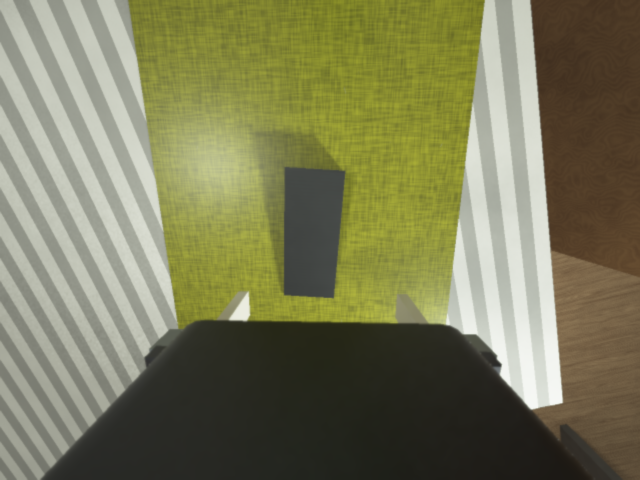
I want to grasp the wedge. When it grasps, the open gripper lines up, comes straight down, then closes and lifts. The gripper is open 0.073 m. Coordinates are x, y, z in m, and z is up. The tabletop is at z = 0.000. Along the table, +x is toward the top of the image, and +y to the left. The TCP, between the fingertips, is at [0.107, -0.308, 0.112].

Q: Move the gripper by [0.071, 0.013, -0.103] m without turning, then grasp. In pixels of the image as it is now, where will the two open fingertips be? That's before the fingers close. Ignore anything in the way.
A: [264, 167] and [351, 168]

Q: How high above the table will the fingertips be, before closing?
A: 0.009 m

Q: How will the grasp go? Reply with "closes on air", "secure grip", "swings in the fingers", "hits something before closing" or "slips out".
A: secure grip
